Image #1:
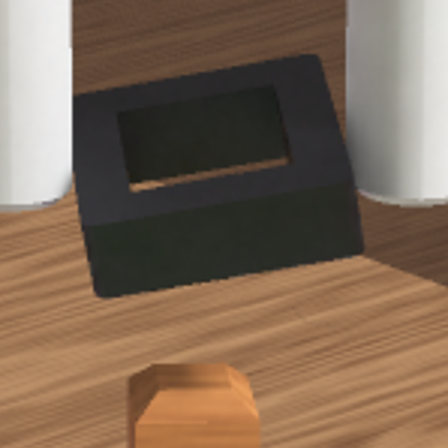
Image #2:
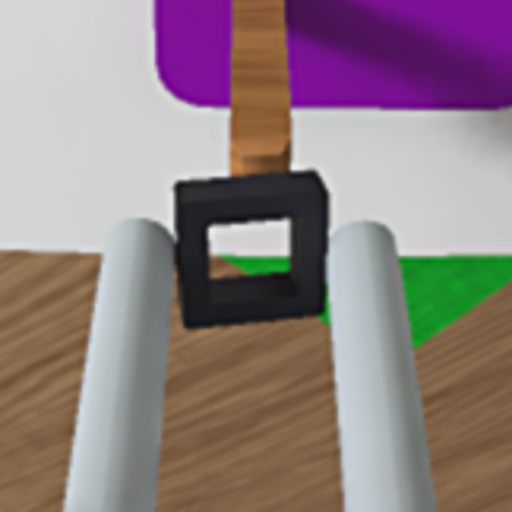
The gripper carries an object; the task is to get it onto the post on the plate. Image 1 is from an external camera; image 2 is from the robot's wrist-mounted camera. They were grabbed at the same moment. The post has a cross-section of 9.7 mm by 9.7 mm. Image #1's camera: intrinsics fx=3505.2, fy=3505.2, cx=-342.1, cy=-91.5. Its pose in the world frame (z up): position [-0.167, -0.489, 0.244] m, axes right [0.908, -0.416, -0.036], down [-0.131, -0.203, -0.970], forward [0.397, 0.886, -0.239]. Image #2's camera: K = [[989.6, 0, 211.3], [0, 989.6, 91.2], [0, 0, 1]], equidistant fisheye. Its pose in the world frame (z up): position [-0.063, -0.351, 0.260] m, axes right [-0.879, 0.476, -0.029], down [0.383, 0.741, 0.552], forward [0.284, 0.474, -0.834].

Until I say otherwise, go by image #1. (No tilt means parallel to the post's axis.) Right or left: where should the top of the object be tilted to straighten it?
right

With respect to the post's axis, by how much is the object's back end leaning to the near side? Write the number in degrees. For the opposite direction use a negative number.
+12

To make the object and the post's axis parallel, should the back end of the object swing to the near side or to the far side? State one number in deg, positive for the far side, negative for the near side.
+12

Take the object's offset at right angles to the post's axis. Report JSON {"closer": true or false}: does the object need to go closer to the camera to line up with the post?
{"closer": true}

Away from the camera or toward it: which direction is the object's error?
Away from the camera.

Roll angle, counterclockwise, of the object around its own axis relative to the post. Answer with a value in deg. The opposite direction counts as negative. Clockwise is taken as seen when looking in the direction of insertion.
0
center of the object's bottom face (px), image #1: (216, 211)
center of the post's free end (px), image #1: (192, 376)
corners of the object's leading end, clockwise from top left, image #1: (76, 168), (329, 124), (367, 257), (95, 303)
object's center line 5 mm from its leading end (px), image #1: (206, 157)
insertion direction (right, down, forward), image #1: [0.04, 0.97, 0.24]
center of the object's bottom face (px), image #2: (246, 238)
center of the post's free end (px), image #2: (260, 169)
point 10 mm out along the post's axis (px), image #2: (261, 211)
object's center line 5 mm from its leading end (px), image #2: (252, 255)
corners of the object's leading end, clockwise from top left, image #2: (172, 179), (319, 167), (314, 290), (177, 304)
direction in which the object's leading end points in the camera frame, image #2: [-0.14, -0.37, 0.92]
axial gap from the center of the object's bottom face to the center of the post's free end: 13 mm
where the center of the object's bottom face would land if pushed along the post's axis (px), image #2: (246, 182)
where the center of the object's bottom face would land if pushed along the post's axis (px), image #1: (215, 364)

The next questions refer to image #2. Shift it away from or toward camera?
Toward

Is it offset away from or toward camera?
Away
